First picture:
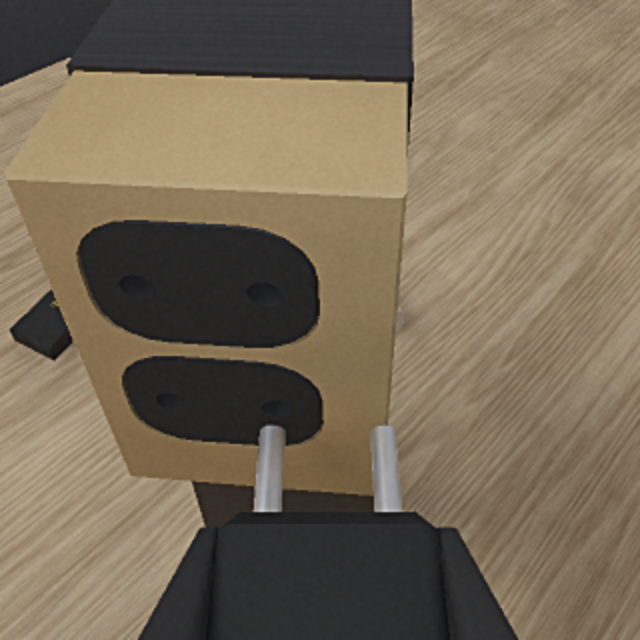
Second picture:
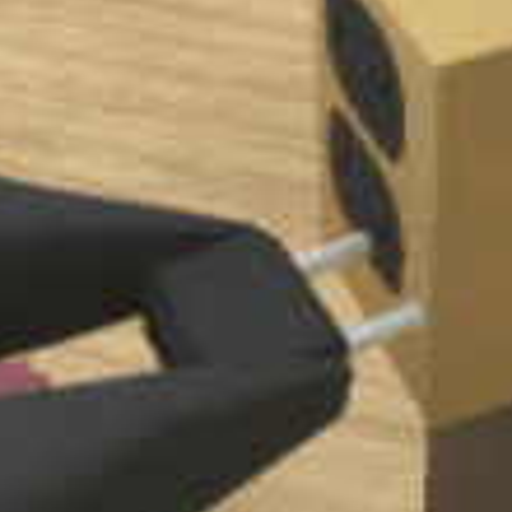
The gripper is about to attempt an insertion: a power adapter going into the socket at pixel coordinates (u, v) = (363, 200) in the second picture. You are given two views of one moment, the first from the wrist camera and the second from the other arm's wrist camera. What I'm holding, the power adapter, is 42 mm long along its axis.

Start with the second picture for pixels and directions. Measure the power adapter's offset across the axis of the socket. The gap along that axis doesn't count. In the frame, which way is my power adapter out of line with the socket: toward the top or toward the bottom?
bottom
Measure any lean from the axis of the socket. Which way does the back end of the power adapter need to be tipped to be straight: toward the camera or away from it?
The back end needs to be tipped away from the camera.
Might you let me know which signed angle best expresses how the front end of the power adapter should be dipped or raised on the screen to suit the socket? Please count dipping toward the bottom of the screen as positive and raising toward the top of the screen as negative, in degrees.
+4°
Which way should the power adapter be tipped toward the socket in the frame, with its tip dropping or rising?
dropping
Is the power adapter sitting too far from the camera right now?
No
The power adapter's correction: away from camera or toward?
Away from the camera.
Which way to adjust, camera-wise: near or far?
Far.
